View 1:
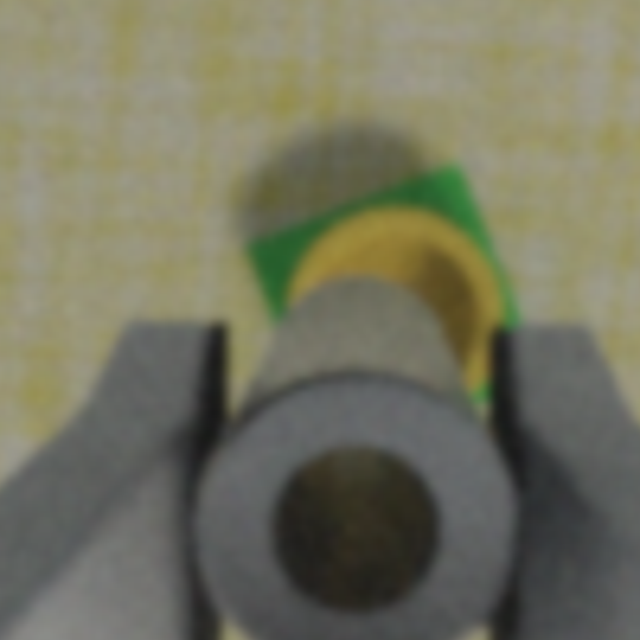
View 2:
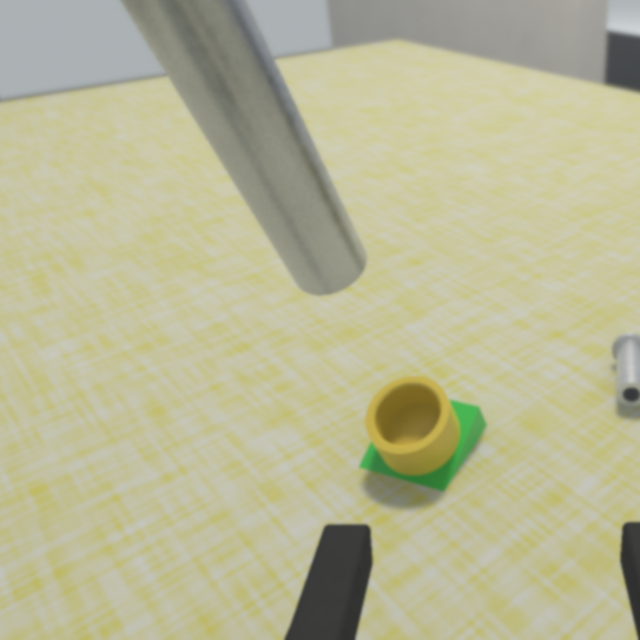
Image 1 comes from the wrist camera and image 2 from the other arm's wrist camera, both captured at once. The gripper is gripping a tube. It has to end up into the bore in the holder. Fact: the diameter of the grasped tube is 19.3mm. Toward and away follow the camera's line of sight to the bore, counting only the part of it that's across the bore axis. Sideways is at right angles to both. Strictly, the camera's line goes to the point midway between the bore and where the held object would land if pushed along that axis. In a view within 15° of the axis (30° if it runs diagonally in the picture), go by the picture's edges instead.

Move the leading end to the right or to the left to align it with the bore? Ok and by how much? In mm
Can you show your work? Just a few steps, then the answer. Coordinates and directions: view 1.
Leading end at [358, 363], bore at [395, 318]
Gap along the axis ≈ 85.3 mm
Pushed straight in, it lands at [358, 314]
Its miss has a component of 36.8 px to the left
Scale that way ≈ 7.08 px/mm
Offset = 36.8 / 7.08 = 5.2 mm
=> right, 5.2 mm
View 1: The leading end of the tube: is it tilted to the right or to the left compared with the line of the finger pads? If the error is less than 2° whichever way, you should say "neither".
neither
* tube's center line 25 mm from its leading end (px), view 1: [357, 384]
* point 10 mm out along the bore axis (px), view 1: [396, 323]
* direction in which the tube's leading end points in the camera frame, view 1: [0.02, -0.03, 1.00]
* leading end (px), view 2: [330, 265]
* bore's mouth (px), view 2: [406, 413]
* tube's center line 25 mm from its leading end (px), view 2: [292, 196]
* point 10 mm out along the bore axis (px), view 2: [399, 399]
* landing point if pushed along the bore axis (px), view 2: [415, 422]
